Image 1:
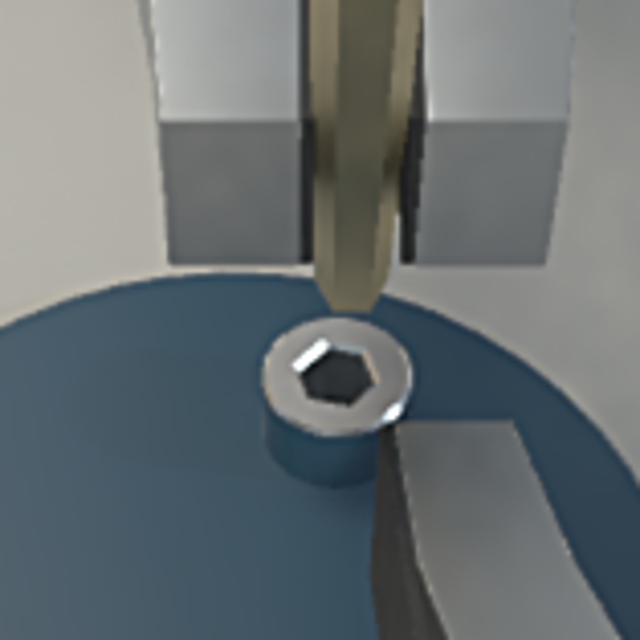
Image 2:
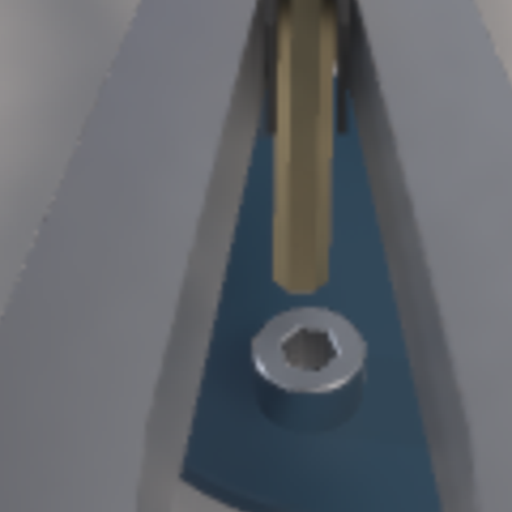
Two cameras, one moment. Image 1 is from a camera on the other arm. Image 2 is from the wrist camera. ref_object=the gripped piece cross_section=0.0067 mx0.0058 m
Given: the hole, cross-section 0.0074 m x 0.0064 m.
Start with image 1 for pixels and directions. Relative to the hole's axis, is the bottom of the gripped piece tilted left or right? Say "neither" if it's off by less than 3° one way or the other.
neither
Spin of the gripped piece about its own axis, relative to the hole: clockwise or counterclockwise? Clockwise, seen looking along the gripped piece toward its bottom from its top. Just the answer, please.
Counterclockwise
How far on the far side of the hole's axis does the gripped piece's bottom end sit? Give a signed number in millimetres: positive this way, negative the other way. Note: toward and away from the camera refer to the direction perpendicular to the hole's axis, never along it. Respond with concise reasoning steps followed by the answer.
Image 1: bottom at (351, 280), hole at (337, 373)
Image 2: bottom at (300, 283), hole at (309, 347)
Let g be the gap along the axis, d the offset away from image 1's camera, and s the offset to the right in image 1
s ≈ 1.0 mm
In image 1 it looks 8.5 mm out along the axis: 0.61 g + 0.8 d = 8.5
In image 2 it looks 7.7 mm out along the axis: 0.64 g - 0.77 d + 0.03 s = 7.7
Solving: g = 12.9 mm, d = 0.8 mm
Answer: 0.8
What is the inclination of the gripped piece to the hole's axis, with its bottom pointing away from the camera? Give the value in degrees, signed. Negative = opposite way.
26
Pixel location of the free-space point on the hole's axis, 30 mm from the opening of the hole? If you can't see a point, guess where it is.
(345, 158)
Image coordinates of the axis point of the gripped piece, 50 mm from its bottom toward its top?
(360, 110)
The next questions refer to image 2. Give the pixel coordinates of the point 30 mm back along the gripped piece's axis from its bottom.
(305, 43)
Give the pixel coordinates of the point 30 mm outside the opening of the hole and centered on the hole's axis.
(309, 179)
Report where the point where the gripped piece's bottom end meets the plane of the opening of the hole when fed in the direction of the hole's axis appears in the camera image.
(301, 351)
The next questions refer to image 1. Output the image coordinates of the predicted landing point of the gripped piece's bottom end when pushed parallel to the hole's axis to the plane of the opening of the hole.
(347, 367)
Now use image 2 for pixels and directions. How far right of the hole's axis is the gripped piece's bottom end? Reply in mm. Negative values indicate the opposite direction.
-1.0
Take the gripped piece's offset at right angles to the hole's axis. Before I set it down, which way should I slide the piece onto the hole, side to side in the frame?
Right
